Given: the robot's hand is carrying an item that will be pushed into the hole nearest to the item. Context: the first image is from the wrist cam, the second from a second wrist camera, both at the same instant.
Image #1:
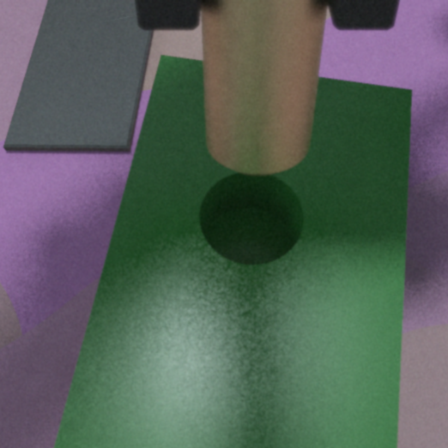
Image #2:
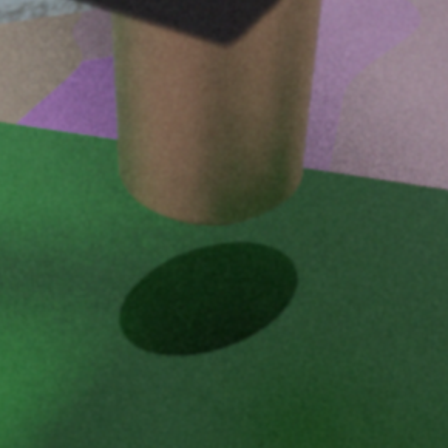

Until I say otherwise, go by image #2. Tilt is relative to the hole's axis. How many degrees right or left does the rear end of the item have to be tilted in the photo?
14.8° left.
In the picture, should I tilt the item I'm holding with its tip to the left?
No
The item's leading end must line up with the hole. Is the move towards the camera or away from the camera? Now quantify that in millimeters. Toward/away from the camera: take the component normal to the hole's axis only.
away, 4.0 mm
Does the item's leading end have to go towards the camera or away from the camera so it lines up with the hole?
away
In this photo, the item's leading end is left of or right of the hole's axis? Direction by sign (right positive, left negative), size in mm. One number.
4.2
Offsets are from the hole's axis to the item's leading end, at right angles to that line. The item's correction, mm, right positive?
-4.2 mm
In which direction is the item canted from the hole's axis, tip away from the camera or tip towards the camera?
away
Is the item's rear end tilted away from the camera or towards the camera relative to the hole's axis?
towards
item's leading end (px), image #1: (257, 149)
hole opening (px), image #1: (251, 216)
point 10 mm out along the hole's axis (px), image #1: (254, 193)
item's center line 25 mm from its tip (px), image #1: (263, 18)
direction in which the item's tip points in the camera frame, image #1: [0.00, 0.67, 0.74]
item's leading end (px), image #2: (209, 179)
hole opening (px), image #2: (206, 295)
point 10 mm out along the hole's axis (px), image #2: (183, 224)
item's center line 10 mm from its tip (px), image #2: (212, 96)
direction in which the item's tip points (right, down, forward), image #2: [0.00, 0.67, 0.74]
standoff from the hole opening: 16.4 mm
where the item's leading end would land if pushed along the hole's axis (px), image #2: (247, 303)
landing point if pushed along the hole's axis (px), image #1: (253, 192)
